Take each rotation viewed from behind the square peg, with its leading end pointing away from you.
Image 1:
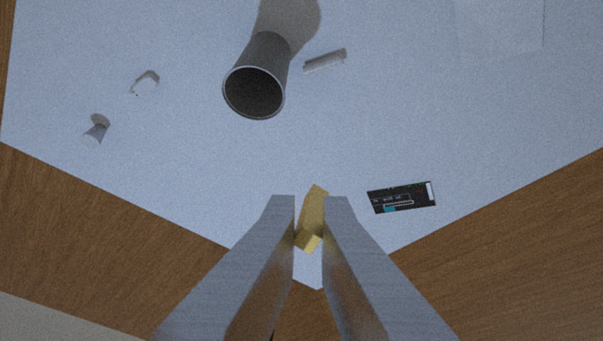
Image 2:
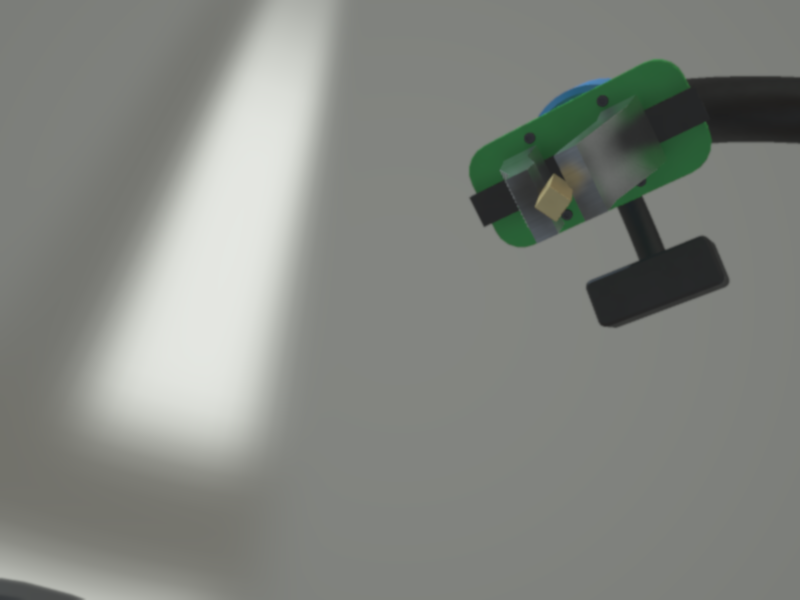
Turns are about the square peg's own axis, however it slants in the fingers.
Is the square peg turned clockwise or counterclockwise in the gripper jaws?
Clockwise

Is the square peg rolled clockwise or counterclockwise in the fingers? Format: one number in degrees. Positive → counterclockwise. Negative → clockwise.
-29
